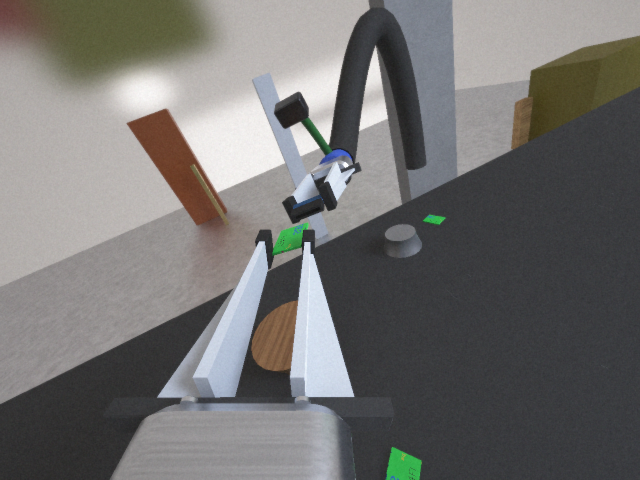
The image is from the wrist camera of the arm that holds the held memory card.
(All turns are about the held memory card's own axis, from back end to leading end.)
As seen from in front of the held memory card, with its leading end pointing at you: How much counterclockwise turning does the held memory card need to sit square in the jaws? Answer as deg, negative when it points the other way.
23
